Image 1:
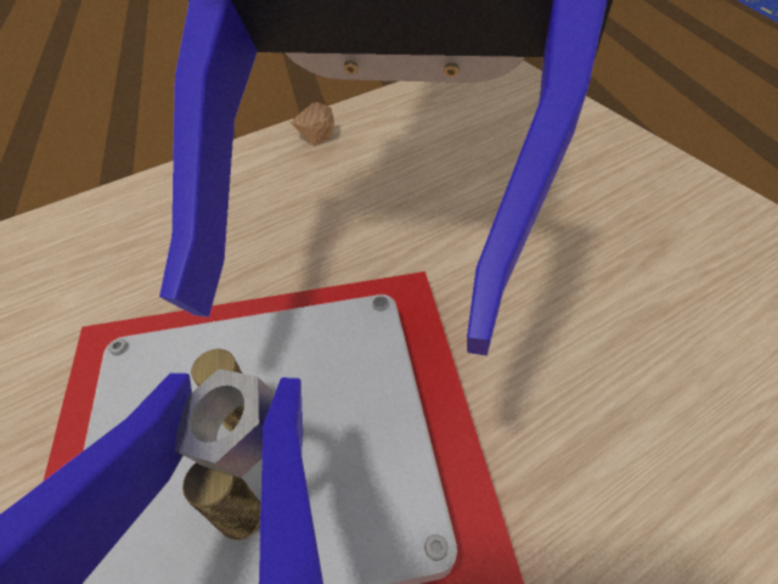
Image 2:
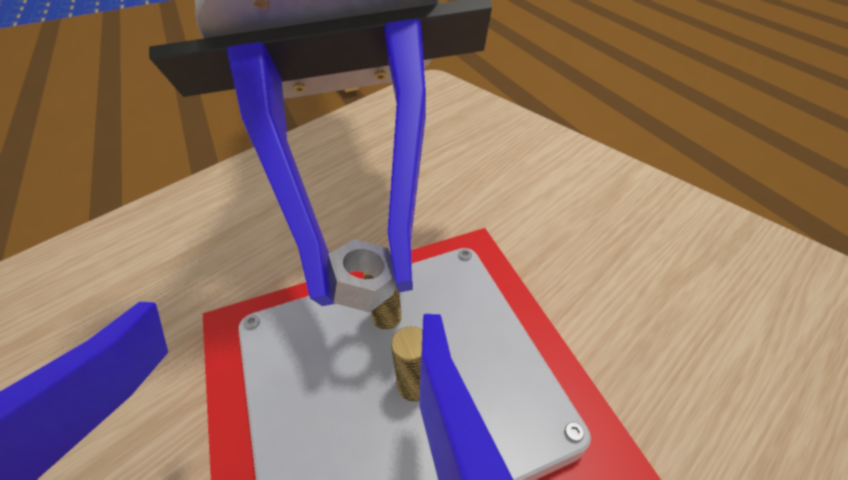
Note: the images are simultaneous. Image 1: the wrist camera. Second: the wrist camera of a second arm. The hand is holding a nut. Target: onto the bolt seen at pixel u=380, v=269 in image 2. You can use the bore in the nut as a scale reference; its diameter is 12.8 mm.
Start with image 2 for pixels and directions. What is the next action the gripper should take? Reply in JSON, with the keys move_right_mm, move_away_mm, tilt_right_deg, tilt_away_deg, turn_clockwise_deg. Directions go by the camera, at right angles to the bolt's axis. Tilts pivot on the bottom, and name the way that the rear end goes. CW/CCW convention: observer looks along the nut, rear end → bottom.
{"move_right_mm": 7.5, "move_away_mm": 9.2, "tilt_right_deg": -15, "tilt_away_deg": -2, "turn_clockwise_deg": 0}
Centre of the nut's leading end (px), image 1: (242, 430)
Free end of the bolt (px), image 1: (208, 480)
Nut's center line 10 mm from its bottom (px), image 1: (217, 413)
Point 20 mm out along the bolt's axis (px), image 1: (175, 444)
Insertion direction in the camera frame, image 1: [0.03, 0.63, 0.78]
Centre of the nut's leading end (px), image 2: (359, 285)
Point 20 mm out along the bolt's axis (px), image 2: (373, 228)
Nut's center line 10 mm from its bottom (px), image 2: (363, 264)
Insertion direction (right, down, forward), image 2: [0.02, 0.69, 0.73]
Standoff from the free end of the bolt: 5.0 mm
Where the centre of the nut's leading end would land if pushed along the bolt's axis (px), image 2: (361, 295)
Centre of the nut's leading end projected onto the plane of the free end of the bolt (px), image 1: (247, 439)
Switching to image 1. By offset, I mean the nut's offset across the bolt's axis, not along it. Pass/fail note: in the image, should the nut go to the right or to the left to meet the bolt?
To the left
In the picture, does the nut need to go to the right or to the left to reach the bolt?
It needs to go to the left.
